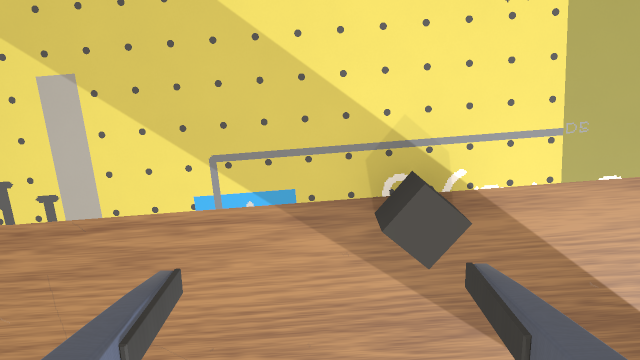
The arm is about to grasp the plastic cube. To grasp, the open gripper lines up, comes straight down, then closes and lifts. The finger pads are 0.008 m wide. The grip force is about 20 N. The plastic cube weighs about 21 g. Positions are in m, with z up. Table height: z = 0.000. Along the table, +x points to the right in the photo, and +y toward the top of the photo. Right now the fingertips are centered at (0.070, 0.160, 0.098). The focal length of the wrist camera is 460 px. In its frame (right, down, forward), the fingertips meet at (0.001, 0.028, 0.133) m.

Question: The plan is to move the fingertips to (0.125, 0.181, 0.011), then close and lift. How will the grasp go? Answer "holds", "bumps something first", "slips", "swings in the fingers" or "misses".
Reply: misses

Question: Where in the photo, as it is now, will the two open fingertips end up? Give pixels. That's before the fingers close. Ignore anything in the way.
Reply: (351, 157) and (526, 153)

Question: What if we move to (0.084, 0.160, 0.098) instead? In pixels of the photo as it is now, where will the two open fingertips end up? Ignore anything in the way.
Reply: (232, 280) and (515, 274)

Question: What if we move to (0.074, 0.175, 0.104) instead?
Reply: (187, 239) and (491, 232)

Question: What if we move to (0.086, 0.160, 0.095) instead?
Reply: (239, 275) and (514, 269)

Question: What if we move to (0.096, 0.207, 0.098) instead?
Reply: (267, 119) and (574, 112)

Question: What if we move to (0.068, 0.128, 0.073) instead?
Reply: (204, 333) and (433, 328)
